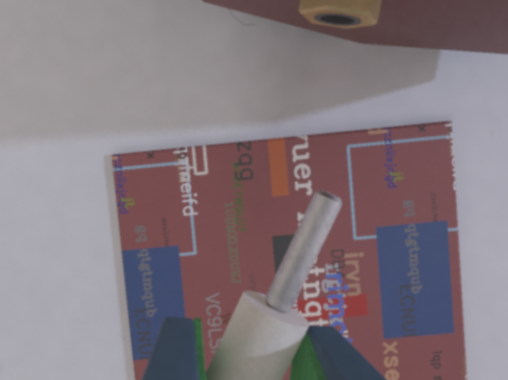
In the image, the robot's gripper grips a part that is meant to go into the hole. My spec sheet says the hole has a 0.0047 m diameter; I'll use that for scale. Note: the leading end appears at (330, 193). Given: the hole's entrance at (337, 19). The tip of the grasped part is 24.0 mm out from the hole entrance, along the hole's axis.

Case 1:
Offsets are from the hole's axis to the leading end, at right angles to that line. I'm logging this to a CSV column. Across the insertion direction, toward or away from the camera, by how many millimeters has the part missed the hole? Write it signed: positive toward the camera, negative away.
1.5
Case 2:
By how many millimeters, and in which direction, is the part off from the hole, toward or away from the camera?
1.5 mm toward the camera
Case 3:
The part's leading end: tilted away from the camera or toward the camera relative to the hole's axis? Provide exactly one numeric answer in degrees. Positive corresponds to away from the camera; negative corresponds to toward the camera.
0
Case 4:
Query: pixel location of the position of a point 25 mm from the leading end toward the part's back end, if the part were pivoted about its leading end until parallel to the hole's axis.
(298, 367)
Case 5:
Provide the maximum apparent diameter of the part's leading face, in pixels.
21 px
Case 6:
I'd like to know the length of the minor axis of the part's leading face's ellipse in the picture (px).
1 px
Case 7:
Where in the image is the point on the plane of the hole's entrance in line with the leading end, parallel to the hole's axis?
(363, 19)
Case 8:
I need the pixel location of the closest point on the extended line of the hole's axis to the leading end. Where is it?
(306, 189)
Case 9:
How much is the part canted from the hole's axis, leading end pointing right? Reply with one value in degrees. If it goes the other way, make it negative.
14
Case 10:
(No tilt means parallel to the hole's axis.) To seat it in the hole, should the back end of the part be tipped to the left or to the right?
right
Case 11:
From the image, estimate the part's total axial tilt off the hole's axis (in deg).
14 degrees
